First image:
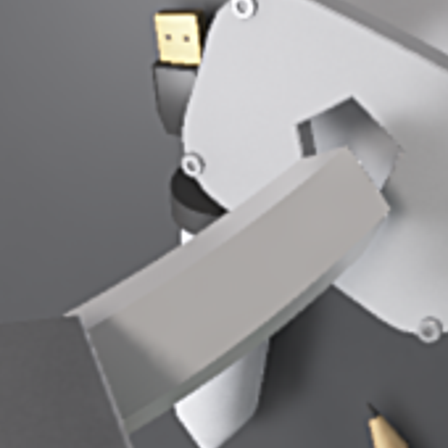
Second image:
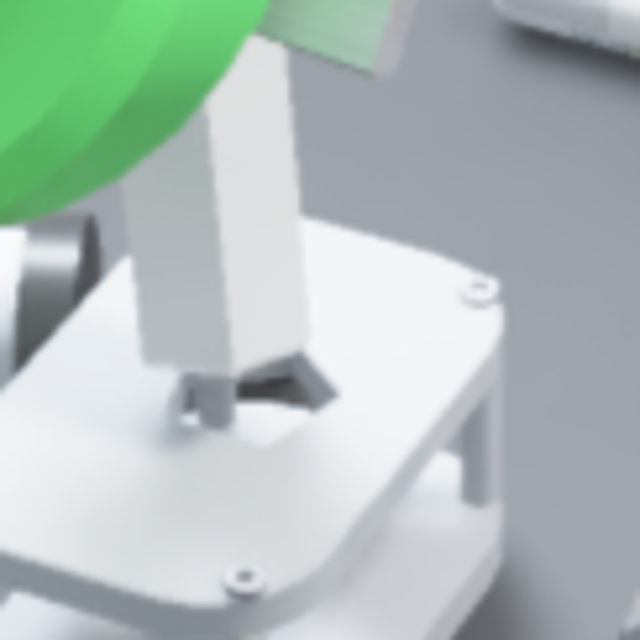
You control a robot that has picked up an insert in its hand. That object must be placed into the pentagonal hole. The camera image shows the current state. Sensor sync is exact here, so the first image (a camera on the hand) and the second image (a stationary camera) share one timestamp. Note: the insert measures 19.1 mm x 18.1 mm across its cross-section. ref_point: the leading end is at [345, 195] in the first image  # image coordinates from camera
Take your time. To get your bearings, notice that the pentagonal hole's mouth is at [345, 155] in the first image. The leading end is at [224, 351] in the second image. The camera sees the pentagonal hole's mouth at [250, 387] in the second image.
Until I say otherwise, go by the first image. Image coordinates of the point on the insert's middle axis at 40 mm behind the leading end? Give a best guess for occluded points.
[147, 345]
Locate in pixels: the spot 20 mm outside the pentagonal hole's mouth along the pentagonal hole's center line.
[297, 222]
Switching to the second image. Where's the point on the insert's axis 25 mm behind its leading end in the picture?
[202, 138]
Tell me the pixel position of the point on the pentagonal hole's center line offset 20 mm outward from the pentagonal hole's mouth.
[246, 243]
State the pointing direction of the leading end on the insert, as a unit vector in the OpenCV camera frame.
[0.06, 0.95, 0.31]
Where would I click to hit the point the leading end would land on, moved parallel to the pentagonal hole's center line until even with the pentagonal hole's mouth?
[226, 402]
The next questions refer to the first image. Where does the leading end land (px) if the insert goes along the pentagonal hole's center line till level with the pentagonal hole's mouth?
[360, 172]
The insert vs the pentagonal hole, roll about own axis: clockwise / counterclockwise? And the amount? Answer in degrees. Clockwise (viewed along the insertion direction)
0 deg
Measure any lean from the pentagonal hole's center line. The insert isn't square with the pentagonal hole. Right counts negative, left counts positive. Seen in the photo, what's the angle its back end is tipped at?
12°
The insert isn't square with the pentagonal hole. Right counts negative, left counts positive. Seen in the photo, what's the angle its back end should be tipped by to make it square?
-12°
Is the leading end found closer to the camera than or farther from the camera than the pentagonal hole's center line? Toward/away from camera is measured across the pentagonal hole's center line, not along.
Farther
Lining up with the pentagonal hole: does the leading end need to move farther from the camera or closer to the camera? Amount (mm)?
Closer, 1 mm
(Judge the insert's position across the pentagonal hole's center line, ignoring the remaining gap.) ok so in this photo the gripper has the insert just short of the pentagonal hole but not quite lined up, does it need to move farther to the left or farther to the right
farther to the left
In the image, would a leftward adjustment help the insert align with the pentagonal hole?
Yes
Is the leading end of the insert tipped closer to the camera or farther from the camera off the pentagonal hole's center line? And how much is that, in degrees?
Closer, 13 deg
